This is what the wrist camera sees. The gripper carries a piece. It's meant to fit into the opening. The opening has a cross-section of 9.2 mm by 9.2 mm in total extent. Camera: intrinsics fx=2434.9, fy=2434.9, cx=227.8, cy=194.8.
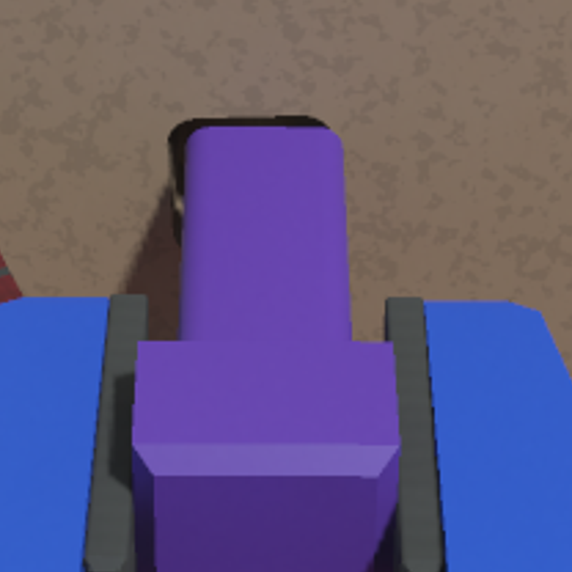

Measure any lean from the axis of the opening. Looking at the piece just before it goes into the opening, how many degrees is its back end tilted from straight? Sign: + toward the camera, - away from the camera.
-3°
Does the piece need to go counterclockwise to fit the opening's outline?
Yes
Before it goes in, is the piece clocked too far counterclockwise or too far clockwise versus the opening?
clockwise
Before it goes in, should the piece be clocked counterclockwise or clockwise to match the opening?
counterclockwise
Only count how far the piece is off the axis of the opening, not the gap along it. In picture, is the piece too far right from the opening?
Yes
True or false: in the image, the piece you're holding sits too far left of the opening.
False
